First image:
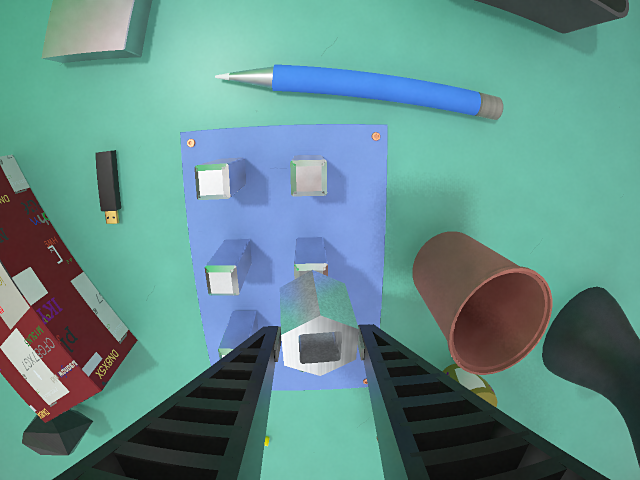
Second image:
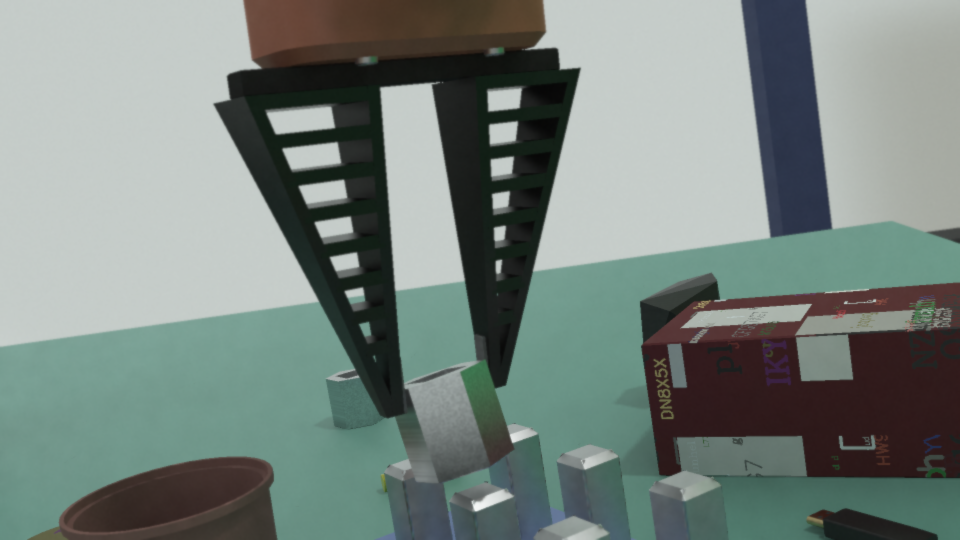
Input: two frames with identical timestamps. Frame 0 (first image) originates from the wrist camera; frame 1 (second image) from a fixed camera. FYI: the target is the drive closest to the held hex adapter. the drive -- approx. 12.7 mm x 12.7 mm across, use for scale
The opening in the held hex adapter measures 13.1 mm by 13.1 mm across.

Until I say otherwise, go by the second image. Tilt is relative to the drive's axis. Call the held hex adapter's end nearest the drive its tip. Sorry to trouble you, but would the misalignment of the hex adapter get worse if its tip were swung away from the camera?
No
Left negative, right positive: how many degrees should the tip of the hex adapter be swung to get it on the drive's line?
-9°
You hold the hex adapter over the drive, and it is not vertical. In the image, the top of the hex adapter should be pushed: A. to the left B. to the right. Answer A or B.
B
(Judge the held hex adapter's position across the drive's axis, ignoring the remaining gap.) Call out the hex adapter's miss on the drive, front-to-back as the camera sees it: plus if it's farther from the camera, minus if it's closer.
+4.3 mm
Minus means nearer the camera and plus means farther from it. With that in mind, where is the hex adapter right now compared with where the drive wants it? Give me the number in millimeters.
+4.3 mm
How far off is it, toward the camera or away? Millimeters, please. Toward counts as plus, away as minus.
-4.3 mm
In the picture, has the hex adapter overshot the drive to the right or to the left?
It has overshot to the left.
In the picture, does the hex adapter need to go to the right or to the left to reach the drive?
It needs to go to the right.
